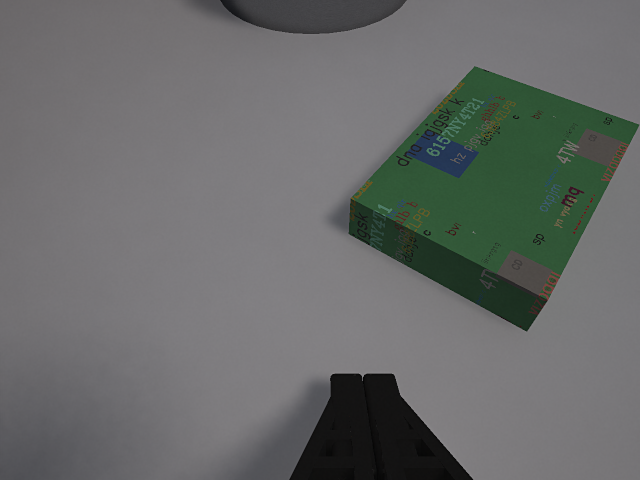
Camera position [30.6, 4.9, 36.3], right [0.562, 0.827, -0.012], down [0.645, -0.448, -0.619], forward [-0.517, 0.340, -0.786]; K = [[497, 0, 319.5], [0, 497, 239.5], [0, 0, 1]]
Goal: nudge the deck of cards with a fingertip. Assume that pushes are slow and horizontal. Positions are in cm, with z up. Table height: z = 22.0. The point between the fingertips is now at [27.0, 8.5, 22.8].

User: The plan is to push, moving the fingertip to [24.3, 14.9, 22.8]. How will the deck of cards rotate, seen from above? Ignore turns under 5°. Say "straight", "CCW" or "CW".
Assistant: straight
